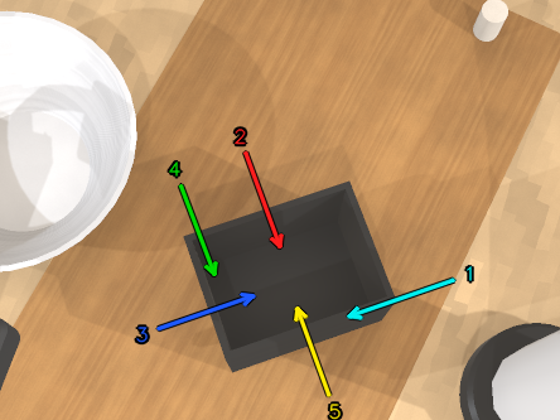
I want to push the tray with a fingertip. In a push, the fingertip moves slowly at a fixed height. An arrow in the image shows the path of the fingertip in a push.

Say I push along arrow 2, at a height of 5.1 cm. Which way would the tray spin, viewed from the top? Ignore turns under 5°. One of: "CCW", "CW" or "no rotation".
no rotation
